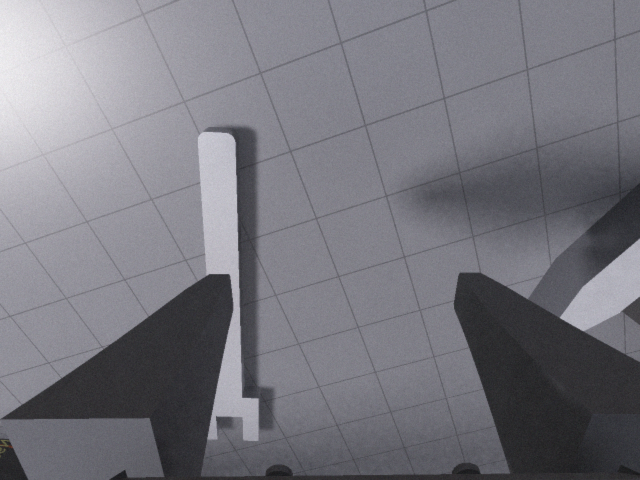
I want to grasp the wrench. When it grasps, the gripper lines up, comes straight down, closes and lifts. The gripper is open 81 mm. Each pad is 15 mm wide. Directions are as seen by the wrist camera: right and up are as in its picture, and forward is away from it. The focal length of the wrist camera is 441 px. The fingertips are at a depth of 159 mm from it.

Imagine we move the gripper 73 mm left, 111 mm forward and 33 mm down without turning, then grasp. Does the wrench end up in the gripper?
Yes

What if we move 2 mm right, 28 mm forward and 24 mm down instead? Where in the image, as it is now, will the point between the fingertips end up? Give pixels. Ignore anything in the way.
(345, 338)

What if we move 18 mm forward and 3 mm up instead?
(342, 278)

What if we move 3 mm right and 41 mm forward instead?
(346, 279)

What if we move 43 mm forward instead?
(339, 279)

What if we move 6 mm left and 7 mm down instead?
(328, 310)

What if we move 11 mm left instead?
(314, 290)

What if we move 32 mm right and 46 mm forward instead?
(407, 278)

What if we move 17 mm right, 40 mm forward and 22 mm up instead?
(376, 231)
